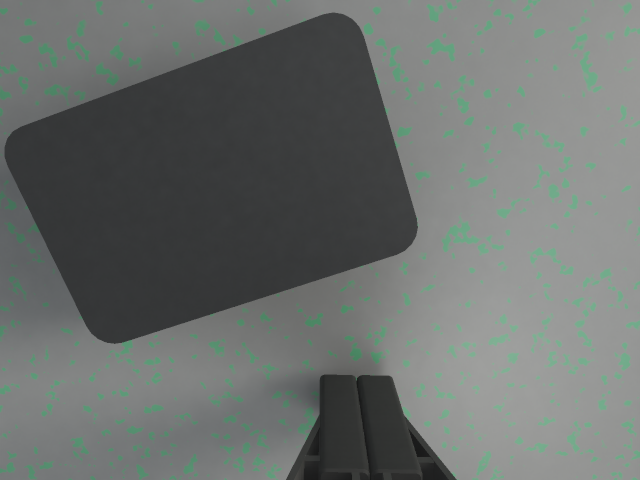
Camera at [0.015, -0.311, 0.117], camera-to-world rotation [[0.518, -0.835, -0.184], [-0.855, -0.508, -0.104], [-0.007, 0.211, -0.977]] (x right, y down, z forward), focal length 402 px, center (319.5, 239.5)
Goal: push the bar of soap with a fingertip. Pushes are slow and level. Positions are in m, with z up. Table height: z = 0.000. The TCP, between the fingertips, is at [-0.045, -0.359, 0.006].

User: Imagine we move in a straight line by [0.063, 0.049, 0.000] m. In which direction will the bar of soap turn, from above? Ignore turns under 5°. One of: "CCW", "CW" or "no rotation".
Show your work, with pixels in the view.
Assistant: The push goes from [355, 403] to [327, 138].
In the view, it goes mostly up.
The center of mass is at [227, 188]. Projected to the push's height, it's at [232, 186].
The push's line passes right of the center of mass.
Pushing up, right of the center of mass, turns it counterclockwise.
Answer: CCW
